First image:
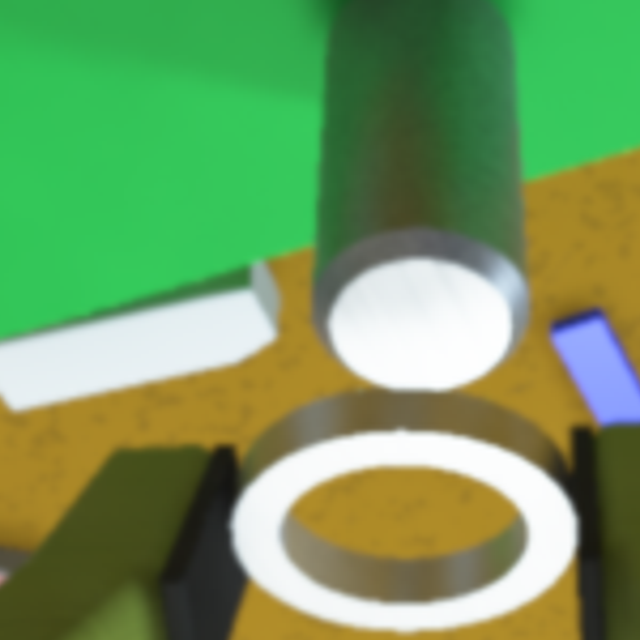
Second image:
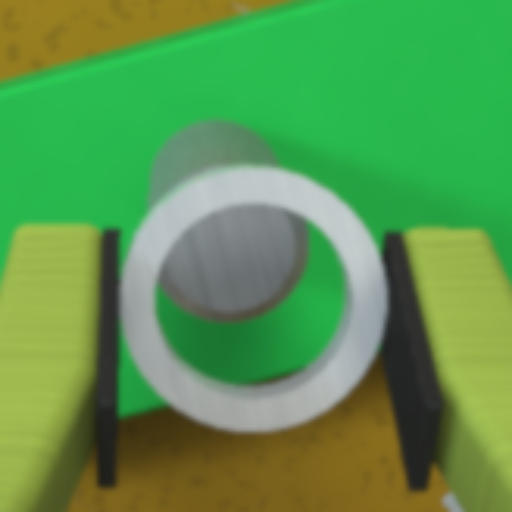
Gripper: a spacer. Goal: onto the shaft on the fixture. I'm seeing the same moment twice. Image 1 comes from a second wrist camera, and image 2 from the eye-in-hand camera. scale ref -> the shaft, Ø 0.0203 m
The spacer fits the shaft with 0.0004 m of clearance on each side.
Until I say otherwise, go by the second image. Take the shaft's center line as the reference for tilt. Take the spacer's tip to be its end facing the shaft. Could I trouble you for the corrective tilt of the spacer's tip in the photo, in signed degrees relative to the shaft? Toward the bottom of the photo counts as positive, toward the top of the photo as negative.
-5°
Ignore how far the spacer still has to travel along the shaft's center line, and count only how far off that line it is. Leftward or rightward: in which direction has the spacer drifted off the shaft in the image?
Rightward
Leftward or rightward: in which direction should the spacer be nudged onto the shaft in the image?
Leftward
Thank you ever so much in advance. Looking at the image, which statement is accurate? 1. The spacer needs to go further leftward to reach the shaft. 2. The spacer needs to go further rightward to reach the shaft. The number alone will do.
1
